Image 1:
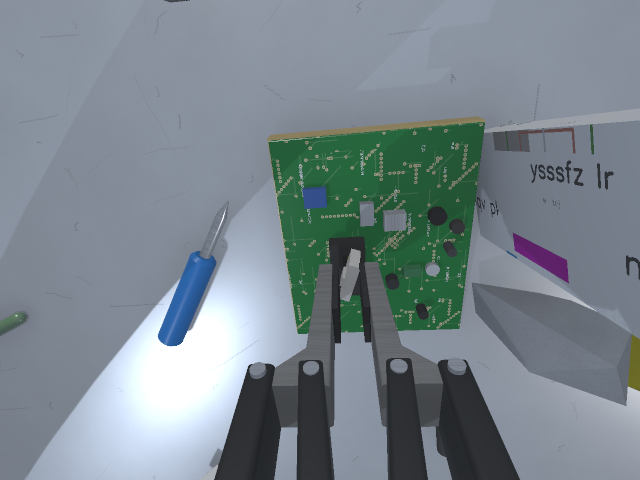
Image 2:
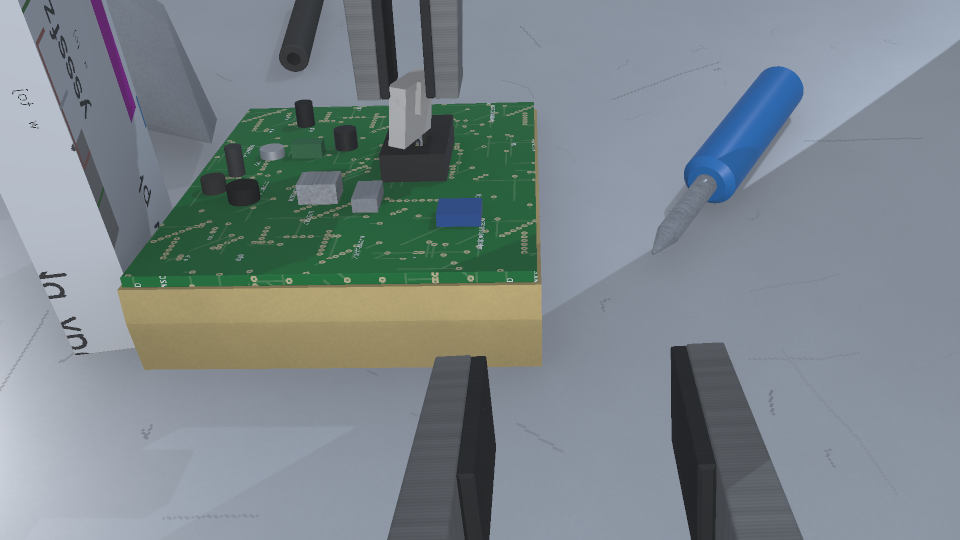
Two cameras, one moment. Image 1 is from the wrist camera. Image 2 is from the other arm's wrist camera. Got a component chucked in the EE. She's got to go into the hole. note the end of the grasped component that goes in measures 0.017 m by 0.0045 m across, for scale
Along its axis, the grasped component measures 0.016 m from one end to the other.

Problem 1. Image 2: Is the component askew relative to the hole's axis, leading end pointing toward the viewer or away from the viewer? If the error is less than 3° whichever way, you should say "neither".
neither
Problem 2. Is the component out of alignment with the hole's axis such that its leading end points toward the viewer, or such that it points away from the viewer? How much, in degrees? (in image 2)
away, 1°
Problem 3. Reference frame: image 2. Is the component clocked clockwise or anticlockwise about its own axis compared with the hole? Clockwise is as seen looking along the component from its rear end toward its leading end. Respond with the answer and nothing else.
clockwise
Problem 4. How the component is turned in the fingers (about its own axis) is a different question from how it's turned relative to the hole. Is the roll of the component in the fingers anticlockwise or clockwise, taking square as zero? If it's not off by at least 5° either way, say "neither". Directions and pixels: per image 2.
clockwise
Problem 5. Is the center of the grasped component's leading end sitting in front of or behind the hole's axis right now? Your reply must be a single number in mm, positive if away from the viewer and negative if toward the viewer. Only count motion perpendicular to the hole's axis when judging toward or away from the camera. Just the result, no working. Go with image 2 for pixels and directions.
-4
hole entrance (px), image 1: (348, 271)
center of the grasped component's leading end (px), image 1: (351, 264)
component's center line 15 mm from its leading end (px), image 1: (349, 282)
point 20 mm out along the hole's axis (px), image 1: (349, 296)
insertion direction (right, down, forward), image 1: [0.06, -0.45, 0.89]
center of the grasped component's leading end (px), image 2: (410, 137)
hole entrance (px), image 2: (417, 133)
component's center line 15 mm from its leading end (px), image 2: (411, 81)
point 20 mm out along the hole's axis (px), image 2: (412, 59)
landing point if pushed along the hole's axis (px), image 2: (410, 139)
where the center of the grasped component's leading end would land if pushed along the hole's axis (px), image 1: (351, 263)
